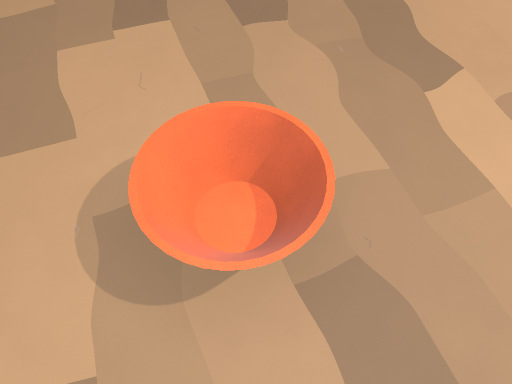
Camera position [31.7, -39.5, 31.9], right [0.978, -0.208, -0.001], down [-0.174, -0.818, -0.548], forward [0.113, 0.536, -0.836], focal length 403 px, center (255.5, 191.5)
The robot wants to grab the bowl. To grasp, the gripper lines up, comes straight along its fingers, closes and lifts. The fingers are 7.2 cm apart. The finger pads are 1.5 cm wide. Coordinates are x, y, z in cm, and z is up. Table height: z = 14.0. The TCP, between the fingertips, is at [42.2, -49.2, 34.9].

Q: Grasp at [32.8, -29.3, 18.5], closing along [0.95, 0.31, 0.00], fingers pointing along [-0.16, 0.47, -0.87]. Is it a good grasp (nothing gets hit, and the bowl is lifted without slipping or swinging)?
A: No.
